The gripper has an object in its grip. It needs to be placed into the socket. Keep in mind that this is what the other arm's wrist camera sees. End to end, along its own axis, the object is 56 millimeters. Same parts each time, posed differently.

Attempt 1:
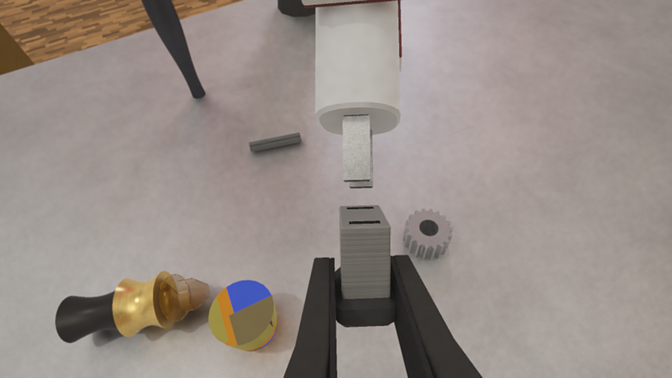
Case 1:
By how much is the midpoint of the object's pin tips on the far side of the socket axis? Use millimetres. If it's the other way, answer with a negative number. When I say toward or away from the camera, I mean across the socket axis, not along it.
3.4

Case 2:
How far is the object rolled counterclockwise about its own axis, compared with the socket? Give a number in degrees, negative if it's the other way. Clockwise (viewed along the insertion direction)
-9

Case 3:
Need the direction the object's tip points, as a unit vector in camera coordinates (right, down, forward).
[0.00, 0.99, -0.12]

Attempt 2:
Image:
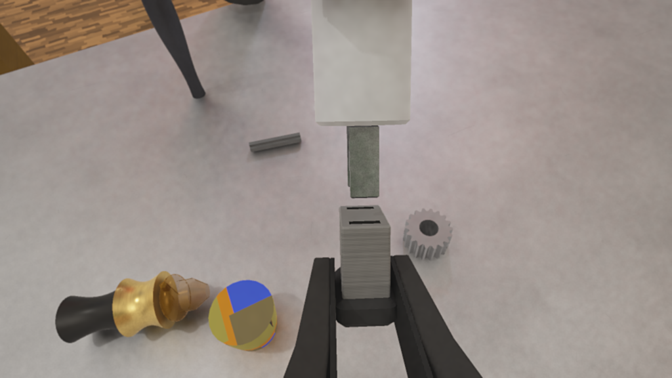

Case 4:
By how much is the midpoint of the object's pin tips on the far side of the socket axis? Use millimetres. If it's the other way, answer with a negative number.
0.0

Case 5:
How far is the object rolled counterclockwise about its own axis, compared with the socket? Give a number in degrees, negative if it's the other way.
0

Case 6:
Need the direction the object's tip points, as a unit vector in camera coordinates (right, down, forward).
[0.02, 0.98, 0.19]

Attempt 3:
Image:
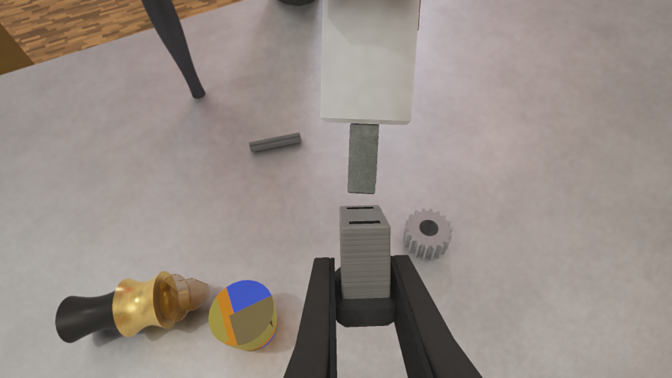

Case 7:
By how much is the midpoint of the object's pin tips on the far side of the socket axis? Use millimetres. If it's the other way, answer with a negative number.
3.1

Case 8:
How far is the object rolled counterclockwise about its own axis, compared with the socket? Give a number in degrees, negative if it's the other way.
-8

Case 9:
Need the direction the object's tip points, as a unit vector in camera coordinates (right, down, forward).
[-0.03, 0.98, 0.19]

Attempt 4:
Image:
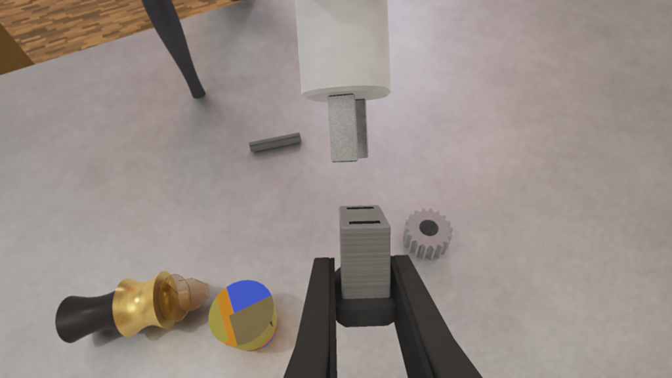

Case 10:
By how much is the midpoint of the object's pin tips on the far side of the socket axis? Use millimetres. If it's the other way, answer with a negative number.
7.7

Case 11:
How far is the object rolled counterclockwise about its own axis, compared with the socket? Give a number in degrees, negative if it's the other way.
-17

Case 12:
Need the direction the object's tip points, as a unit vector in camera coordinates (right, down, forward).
[0.06, 0.99, 0.13]

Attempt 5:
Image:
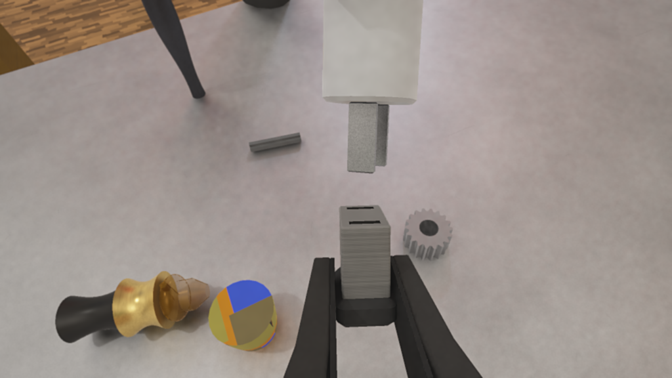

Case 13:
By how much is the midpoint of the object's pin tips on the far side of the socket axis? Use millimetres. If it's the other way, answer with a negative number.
4.0

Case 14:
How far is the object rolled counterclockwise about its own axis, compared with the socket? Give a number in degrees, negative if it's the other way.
-21

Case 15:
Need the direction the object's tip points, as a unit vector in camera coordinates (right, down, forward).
[-0.03, 0.98, 0.20]

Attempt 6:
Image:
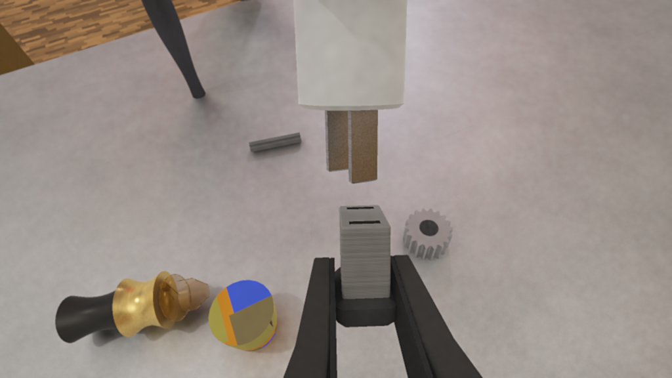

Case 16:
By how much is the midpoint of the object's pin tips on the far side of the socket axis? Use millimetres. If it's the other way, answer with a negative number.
-0.2

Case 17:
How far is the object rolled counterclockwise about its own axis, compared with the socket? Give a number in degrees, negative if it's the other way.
23

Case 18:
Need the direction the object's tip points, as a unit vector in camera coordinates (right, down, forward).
[0.01, 0.96, 0.27]

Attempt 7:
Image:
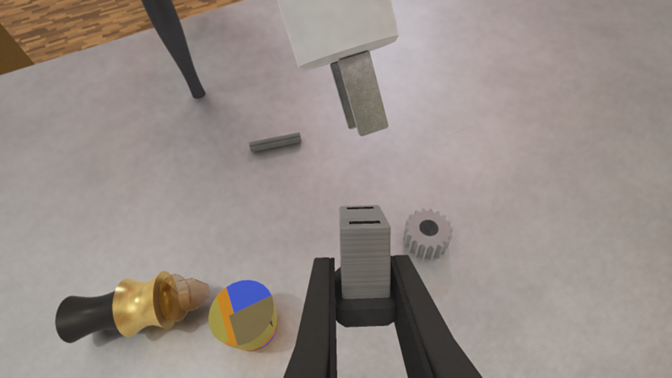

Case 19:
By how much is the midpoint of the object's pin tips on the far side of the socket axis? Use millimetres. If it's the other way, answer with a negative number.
-1.7

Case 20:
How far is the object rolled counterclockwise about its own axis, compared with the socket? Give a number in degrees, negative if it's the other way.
7

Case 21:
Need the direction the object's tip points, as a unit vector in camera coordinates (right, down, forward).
[0.28, 0.91, 0.30]

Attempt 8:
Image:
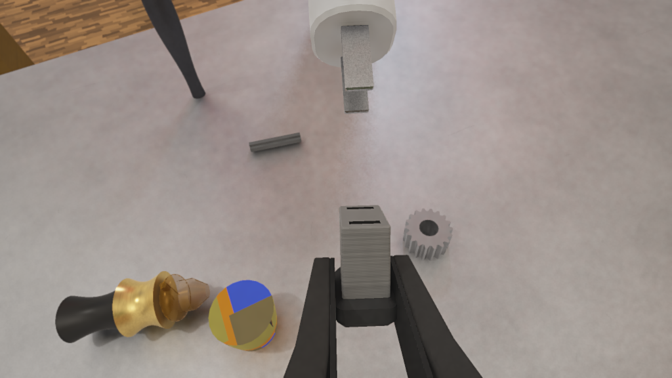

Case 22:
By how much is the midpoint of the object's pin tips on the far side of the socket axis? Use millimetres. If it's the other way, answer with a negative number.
4.4

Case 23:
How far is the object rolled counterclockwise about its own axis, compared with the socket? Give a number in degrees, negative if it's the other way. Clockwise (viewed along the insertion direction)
0

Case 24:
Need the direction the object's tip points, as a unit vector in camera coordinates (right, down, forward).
[0.07, 0.98, -0.19]
